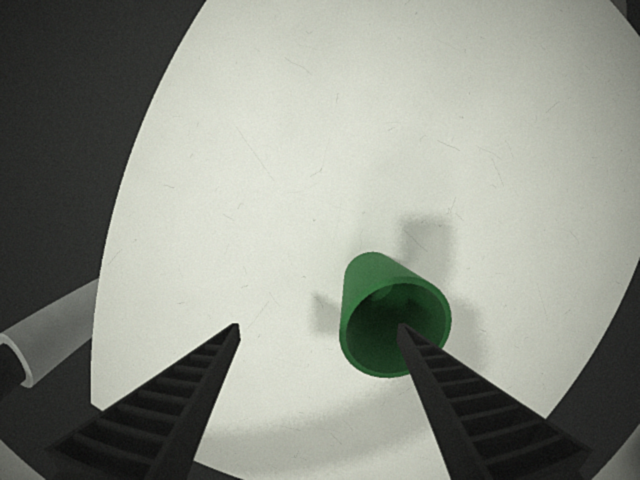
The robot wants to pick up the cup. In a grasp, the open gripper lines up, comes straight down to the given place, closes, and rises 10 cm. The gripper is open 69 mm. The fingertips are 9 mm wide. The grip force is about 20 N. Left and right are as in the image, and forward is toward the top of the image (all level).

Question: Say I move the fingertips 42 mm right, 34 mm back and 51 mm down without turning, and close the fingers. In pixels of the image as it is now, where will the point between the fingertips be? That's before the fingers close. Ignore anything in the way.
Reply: [384, 338]

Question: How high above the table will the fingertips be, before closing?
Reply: 57 mm

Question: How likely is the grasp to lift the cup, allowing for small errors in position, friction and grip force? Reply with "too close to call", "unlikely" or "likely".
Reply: too close to call

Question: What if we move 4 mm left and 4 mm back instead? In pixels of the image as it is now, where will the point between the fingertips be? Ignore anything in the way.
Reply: [308, 342]

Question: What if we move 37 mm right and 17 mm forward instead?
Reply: [405, 297]

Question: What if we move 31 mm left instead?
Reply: [247, 332]

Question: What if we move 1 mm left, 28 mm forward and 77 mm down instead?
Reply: [317, 235]

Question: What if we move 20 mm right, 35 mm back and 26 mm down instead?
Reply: [354, 364]

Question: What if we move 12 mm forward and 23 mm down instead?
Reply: [318, 290]

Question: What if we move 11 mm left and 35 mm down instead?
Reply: [299, 301]

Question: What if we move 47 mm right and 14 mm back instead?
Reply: [420, 355]
